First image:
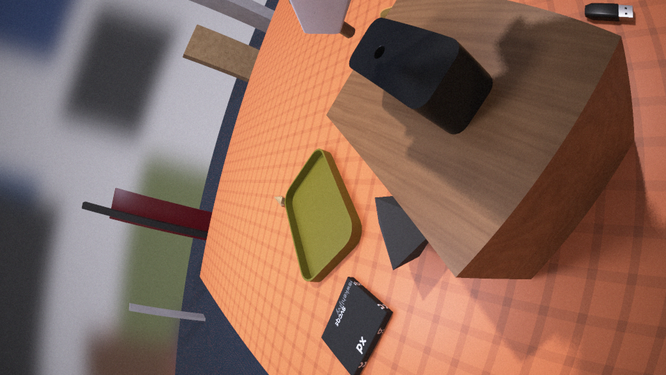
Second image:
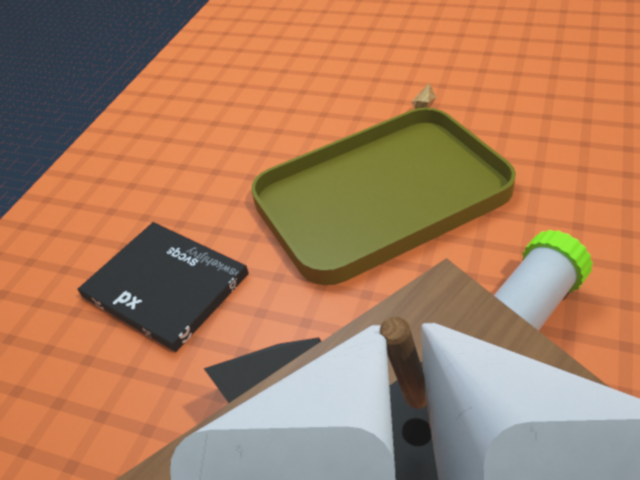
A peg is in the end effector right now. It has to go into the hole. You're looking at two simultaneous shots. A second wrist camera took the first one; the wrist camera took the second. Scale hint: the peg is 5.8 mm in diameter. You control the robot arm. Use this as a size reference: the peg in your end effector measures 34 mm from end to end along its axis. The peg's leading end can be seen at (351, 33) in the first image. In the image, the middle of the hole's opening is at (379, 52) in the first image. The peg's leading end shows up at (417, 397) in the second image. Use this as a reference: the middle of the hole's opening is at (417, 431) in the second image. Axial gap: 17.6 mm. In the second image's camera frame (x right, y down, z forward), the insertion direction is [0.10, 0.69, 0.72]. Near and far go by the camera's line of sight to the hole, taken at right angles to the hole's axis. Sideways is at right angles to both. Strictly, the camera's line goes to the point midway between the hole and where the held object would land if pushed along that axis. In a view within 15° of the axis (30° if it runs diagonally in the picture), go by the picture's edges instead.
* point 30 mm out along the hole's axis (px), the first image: (328, 20)
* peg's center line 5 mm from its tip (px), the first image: (343, 28)
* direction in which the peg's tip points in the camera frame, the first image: [0.71, 0.14, 0.69]
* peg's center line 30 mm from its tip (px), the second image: (397, 338)
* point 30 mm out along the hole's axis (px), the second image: (418, 366)
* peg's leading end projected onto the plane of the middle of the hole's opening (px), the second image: (417, 433)
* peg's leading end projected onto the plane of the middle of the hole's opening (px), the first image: (379, 51)
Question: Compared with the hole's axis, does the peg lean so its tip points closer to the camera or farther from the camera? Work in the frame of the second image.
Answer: farther
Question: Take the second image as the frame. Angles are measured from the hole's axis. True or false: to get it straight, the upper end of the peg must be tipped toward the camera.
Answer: False
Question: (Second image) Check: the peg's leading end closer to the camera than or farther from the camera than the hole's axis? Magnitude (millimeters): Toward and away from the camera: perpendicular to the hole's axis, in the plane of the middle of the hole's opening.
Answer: 0 mm
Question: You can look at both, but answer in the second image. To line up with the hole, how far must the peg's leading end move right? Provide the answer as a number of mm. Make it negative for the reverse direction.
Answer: 0
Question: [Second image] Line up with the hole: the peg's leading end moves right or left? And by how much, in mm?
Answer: 0 mm
